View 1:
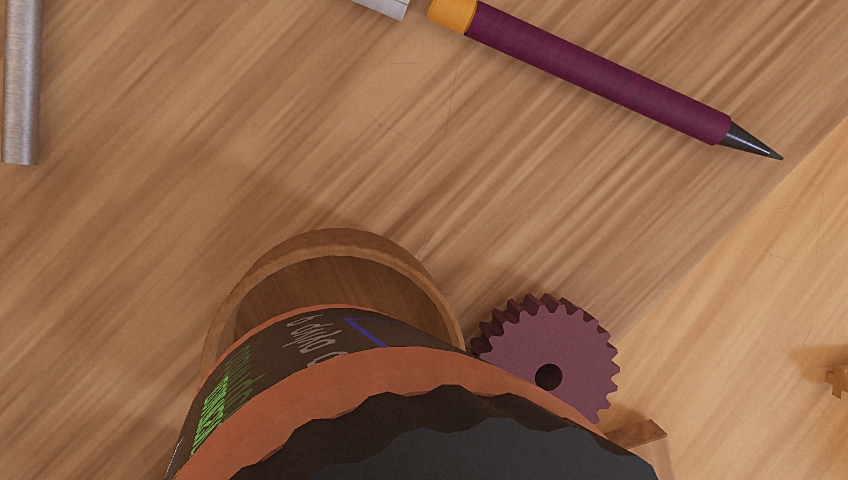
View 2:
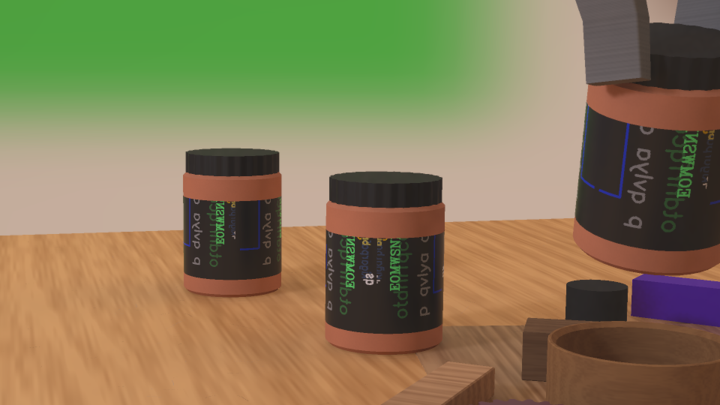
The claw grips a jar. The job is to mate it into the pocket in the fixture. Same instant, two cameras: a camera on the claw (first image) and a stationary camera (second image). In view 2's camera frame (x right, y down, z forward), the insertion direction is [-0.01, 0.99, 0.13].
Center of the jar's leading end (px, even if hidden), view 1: (329, 440)
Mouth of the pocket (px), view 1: (337, 374)
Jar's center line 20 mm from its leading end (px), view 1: (343, 474)
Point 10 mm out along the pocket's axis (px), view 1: (336, 389)
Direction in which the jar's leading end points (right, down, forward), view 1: [-0.29, 0.01, 0.96]
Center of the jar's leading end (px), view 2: (648, 246)
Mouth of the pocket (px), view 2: (641, 341)
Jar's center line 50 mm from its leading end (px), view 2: (663, 128)
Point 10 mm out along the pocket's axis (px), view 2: (642, 317)
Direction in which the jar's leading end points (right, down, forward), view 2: [-0.03, 0.93, 0.36]
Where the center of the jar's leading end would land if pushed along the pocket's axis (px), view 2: (644, 341)
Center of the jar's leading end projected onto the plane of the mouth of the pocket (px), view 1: (333, 372)
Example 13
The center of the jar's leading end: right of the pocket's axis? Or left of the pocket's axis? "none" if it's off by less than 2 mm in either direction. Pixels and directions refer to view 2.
none
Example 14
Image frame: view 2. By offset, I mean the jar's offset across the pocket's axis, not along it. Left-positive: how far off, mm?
-1.1 mm
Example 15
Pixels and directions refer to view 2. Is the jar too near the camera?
No
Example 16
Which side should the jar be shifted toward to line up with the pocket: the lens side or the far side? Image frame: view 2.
the lens side
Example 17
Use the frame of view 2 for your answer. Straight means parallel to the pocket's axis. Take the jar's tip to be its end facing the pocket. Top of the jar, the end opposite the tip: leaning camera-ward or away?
Camera-ward
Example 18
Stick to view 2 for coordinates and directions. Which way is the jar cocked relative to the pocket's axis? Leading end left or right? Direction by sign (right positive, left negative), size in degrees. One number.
-4
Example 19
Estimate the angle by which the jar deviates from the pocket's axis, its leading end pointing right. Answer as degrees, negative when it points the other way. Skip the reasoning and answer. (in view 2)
-4
